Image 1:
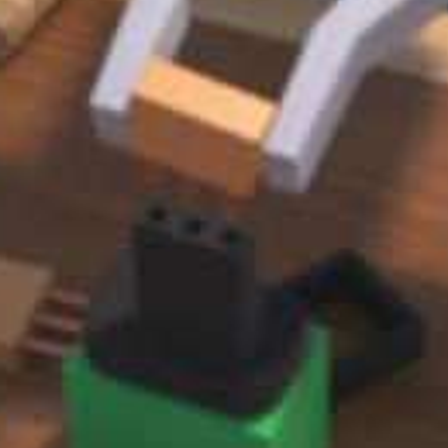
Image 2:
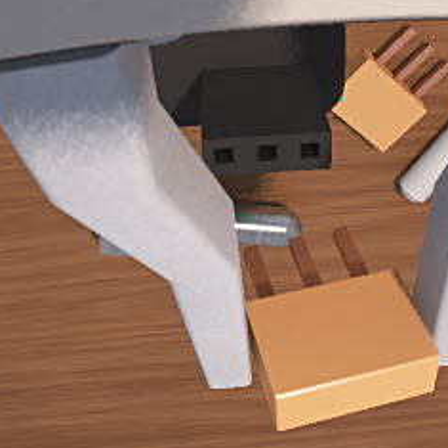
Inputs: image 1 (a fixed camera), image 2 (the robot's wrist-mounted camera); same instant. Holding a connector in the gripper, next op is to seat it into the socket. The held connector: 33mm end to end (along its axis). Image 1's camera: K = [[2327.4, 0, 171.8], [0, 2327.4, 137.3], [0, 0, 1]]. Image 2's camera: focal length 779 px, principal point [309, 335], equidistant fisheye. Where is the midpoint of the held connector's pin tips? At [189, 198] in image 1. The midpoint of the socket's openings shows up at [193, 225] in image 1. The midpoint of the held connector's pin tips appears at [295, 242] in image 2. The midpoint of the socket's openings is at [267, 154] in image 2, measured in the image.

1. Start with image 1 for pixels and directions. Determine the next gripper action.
Tilt the connector's back end 6° left and 12° away from the camera, pivoting on its leading end. Move the connector 9 mm away from the camera. Then push it straight in.
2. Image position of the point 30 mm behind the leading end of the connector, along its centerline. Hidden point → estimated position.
[201, 108]
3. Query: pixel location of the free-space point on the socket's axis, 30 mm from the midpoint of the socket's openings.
[187, 116]
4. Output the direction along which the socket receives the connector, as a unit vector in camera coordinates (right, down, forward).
[0.04, 0.72, 0.70]
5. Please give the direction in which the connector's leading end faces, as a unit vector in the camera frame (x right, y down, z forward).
[-0.07, 0.56, 0.83]
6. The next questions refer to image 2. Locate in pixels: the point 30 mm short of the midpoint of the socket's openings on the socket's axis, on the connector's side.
[279, 250]
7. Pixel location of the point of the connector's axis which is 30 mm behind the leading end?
[351, 377]
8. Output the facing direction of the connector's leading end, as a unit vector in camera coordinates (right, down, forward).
[-0.29, -0.74, 0.61]
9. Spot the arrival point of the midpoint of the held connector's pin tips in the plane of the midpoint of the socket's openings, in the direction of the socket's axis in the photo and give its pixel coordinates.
[287, 190]
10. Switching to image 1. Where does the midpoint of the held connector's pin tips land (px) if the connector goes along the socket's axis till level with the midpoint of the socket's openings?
[192, 258]
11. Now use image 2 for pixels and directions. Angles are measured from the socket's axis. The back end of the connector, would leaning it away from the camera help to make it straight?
No
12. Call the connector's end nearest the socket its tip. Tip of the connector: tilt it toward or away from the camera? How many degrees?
Away, 9°
